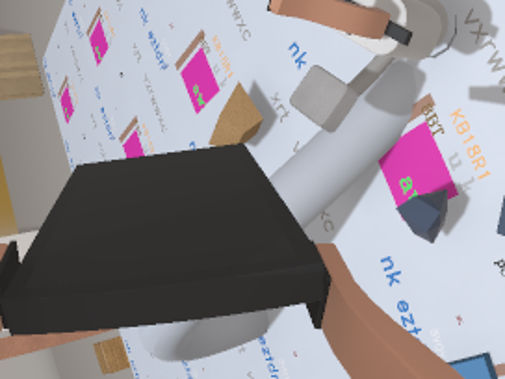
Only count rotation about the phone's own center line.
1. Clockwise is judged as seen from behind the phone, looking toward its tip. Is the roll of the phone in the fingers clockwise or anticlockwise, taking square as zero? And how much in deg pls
8° anticlockwise
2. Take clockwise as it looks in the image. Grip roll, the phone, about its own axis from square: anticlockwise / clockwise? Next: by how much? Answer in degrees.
8° anticlockwise
